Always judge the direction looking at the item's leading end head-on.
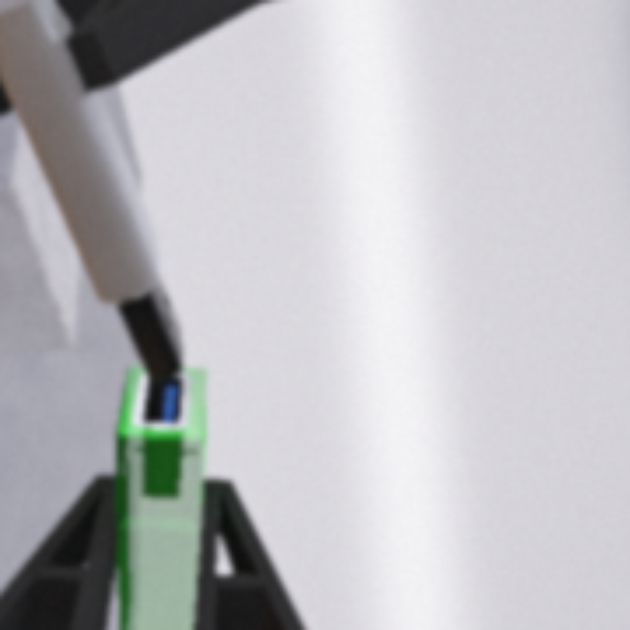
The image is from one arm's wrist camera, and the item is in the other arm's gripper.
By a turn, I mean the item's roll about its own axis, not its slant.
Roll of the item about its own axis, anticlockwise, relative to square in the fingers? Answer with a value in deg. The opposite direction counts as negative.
-22.2
